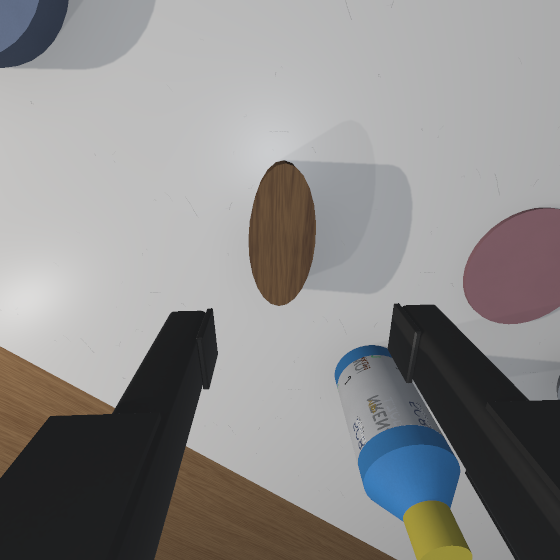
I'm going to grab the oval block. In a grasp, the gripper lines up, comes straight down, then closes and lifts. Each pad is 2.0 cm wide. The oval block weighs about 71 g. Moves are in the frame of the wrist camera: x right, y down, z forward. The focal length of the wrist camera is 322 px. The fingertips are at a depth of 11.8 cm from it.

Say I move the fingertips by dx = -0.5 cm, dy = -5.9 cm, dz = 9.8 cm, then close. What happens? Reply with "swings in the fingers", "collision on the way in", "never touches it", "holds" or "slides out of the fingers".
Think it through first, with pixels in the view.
Open fingertips: [238, 220] and [333, 218]
Their height above the table: 3.0 cm
Way in: clear.
The fingers overlap it by 0.4 cm from their tips.
Width at the pads: 4.4 cm
Once gripped, the pads press on it head-on.
Weight: about 71 g
Center of mass: [281, 234], 1.4 cm horizontally from the middle of where it's gripped
The pads can hold that.
Answer: holds
